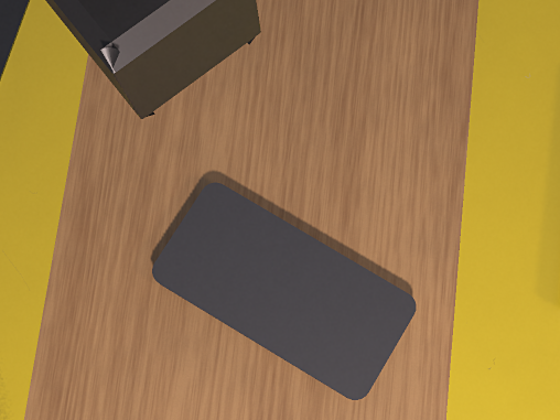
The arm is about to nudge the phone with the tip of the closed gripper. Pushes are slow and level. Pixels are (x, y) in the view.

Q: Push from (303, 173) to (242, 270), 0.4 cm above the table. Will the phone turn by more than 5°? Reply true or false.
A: true
